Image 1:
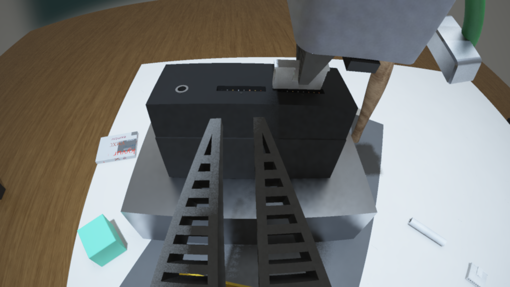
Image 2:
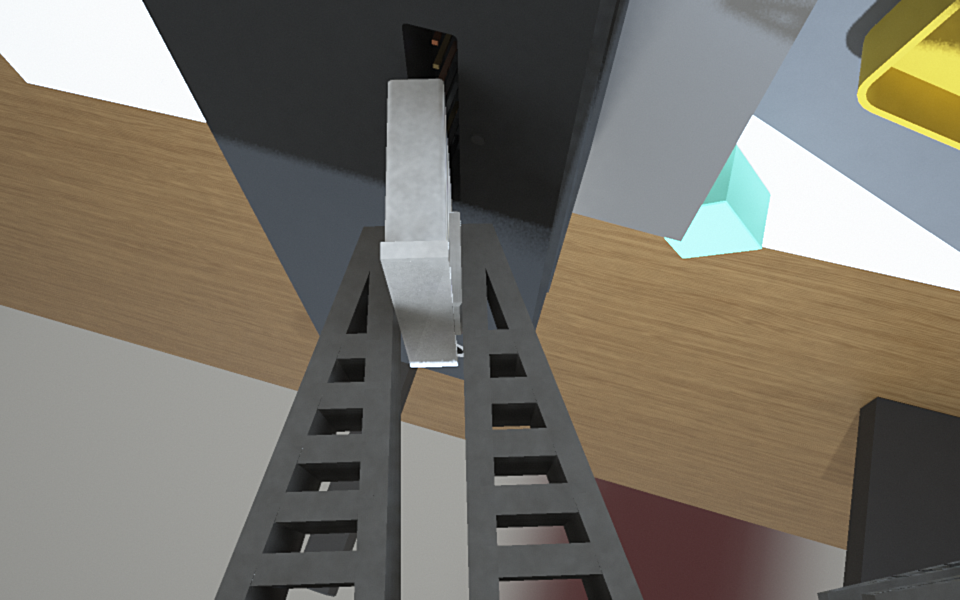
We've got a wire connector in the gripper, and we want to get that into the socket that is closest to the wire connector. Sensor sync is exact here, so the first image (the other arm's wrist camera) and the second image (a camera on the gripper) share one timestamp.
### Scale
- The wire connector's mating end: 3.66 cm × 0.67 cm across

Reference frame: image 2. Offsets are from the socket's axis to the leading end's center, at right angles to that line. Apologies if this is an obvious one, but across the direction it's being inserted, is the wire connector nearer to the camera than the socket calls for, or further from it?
further
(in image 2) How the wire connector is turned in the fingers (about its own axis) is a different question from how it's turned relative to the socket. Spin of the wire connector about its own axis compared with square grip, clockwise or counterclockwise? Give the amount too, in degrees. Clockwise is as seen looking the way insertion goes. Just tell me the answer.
0°
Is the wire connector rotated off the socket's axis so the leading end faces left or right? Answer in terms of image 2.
Left
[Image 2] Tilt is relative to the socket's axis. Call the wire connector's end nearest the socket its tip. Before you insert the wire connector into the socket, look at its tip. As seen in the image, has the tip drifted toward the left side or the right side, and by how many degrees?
The left side, 18 degrees
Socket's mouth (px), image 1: (301, 90)
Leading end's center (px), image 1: (296, 85)
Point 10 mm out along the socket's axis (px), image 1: (303, 79)
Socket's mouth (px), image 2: (435, 126)
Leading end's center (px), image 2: (425, 163)
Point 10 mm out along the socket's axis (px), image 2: (412, 184)
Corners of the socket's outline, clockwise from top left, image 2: (401, 22), (457, 35), (460, 202), (420, 191)
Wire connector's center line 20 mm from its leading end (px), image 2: (426, 291)
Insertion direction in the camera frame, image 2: [0.29, -0.87, 0.39]
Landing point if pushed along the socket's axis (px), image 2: (433, 143)
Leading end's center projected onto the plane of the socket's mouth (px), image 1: (295, 89)
